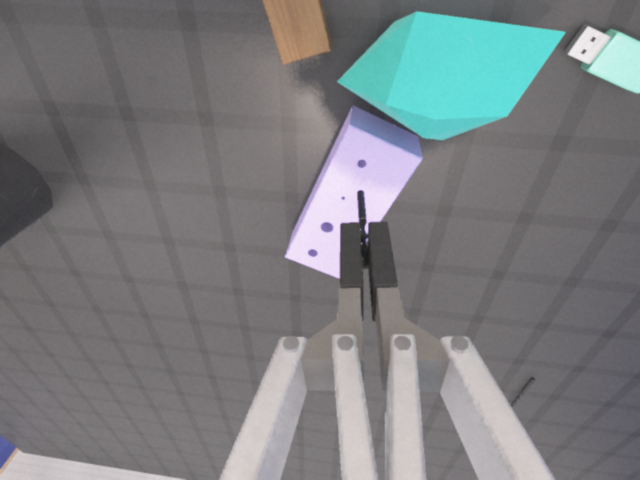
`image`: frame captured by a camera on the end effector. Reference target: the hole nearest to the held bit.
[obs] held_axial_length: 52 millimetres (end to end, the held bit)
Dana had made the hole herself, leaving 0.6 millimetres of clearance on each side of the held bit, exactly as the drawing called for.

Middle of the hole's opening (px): [361, 164]
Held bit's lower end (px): [360, 192]
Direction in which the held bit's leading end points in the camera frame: [0.05, -0.64, 0.77]
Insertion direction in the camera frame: [0.13, -0.62, 0.77]
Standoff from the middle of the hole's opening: 0.021 m
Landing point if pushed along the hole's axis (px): [362, 171]
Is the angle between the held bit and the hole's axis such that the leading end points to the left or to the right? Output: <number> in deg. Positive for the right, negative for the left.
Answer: -4.8
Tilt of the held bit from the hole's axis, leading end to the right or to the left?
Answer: Left
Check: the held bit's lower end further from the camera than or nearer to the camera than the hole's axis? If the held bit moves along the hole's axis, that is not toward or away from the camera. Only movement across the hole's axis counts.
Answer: Further
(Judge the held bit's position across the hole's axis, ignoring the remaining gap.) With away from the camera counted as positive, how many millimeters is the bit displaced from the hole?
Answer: 4 mm
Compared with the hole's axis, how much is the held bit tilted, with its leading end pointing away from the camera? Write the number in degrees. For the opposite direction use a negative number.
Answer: -0.9
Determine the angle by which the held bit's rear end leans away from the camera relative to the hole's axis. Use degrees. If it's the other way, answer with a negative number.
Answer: +0.9
